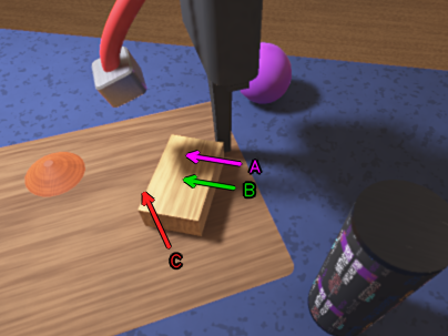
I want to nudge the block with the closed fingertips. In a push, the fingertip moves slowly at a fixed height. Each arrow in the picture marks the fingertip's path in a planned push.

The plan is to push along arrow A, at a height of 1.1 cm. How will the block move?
It slides, and turns counterclockwise by about 35° (seen from above).
